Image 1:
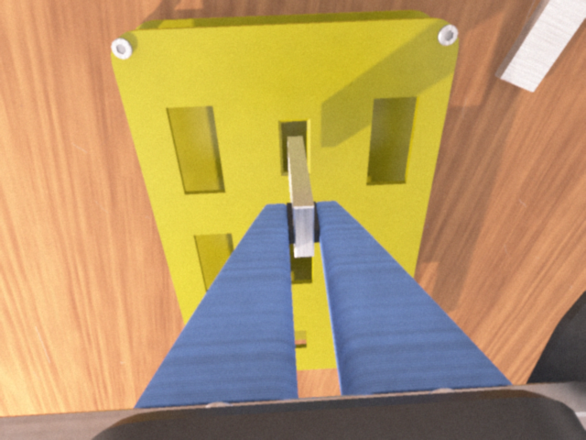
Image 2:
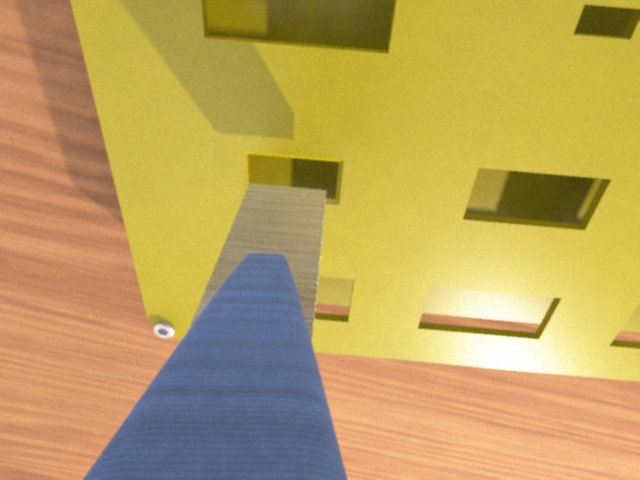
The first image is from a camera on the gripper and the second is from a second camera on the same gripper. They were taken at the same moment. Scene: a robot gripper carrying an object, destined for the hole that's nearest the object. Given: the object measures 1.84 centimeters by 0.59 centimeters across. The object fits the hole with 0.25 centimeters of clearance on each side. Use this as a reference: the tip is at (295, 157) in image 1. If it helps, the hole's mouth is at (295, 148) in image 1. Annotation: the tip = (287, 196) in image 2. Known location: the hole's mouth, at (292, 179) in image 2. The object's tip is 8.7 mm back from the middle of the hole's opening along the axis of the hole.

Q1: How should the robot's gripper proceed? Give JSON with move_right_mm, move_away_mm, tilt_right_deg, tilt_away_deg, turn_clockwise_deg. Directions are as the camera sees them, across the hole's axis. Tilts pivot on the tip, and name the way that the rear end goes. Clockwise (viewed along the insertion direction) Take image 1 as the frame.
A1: {"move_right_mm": 0.3, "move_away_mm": 0.0, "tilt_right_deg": 0, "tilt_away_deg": 0, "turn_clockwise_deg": 0}
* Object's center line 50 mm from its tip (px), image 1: (303, 229)
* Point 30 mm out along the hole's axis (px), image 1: (299, 183)
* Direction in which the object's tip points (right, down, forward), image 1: [-0.04, -0.56, 0.82]
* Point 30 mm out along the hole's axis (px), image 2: (275, 248)
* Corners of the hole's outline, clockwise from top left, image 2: (246, 155), (339, 163), (335, 201), (247, 193)
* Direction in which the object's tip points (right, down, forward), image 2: [0.06, -0.58, 0.81]
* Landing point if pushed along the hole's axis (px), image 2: (292, 180)
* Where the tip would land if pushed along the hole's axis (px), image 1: (294, 148)
